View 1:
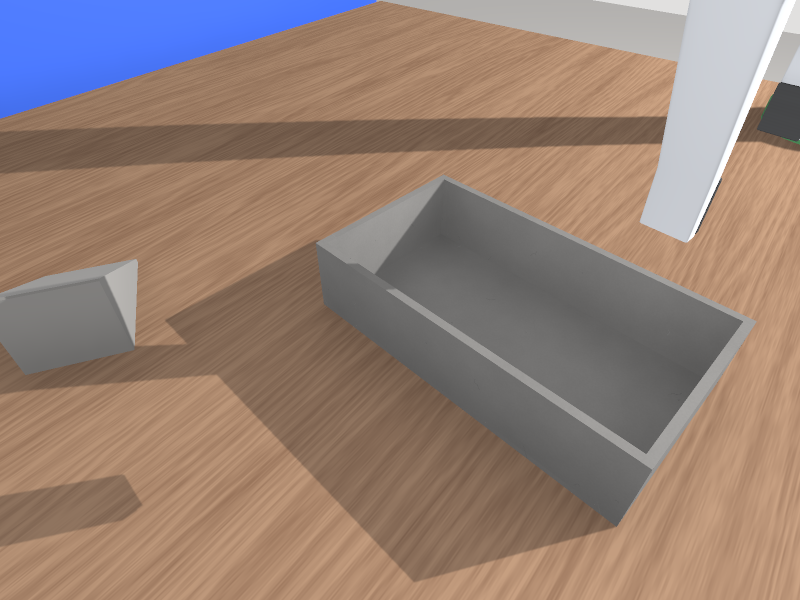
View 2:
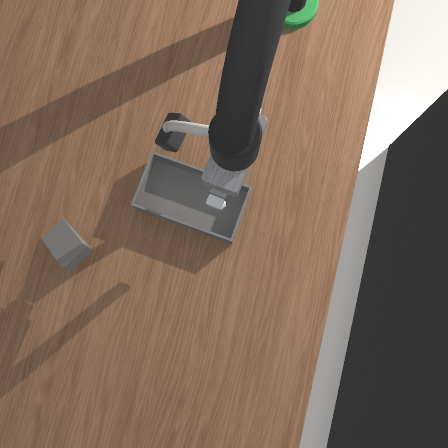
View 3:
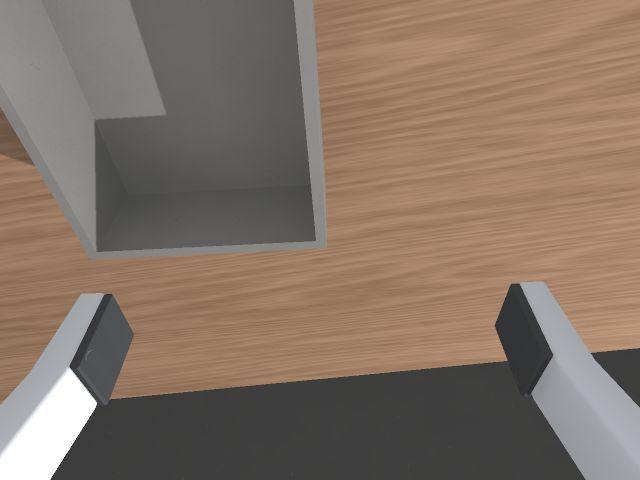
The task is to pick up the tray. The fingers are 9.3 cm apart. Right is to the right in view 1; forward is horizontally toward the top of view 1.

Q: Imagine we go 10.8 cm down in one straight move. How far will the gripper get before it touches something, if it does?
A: About 9.7 cm
